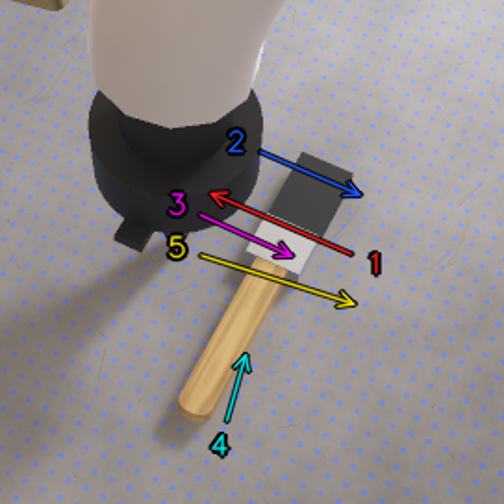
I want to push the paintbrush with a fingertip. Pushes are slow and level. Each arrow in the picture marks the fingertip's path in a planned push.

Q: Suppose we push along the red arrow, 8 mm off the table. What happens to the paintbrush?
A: It slides, and turns counterclockwise by about 40° (seen from above).
